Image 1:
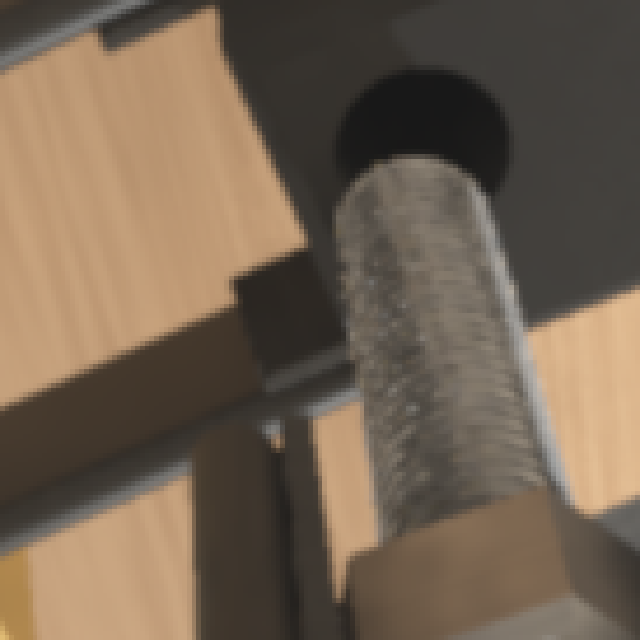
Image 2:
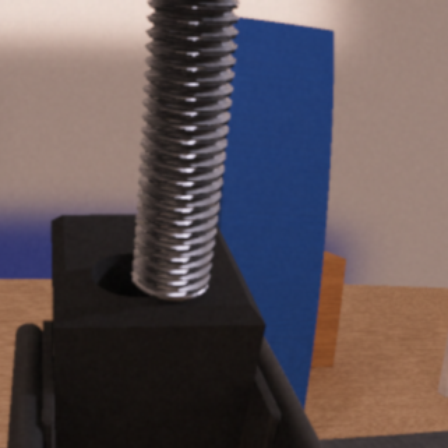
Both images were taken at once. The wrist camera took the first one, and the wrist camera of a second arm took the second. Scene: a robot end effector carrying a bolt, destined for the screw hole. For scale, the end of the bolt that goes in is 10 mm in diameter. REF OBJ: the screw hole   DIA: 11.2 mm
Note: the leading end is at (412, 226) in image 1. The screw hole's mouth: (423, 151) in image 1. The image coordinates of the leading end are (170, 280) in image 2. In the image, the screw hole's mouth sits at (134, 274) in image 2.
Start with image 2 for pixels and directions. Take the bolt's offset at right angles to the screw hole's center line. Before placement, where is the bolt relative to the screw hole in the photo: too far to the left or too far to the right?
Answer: It's too far to the right.
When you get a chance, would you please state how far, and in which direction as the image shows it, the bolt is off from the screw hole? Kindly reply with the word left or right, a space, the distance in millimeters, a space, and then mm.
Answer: right 4.7 mm
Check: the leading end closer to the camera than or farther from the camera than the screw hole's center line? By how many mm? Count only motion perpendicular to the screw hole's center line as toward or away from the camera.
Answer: Closer, 1.6 mm
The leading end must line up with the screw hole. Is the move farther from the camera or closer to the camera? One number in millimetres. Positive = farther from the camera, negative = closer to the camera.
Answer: 1.6
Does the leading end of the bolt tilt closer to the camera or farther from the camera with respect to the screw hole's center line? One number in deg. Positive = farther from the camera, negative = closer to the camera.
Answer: 1
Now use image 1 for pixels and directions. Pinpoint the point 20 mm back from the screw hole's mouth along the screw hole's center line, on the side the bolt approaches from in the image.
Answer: (464, 288)
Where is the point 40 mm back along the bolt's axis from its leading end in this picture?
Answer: (488, 579)
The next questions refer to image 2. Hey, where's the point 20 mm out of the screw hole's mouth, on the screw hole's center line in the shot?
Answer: (141, 124)
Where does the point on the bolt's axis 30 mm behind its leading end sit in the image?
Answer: (191, 42)
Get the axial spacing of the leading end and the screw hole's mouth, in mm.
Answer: 0.4 mm
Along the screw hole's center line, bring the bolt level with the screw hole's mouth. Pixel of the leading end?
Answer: (170, 283)
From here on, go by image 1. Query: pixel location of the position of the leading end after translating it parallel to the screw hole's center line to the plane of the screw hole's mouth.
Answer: (411, 223)
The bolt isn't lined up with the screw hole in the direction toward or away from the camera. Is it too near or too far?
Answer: Too far
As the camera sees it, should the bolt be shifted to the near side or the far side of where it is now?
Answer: the near side
